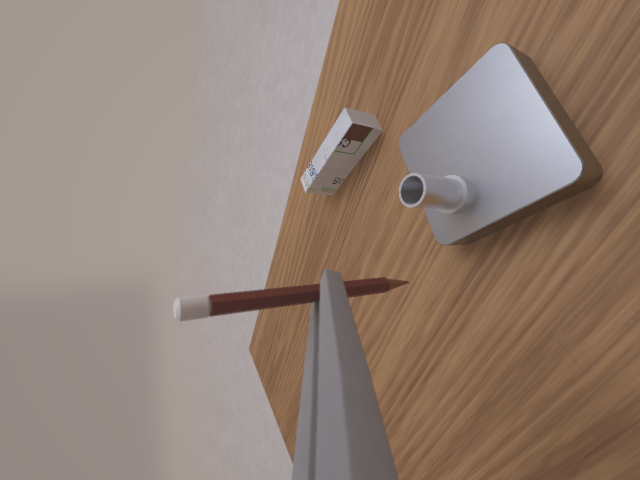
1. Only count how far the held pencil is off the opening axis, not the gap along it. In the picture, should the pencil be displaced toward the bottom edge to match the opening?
No
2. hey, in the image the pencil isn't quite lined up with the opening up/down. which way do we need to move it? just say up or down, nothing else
up
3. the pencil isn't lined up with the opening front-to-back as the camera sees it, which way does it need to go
back, away from the camera
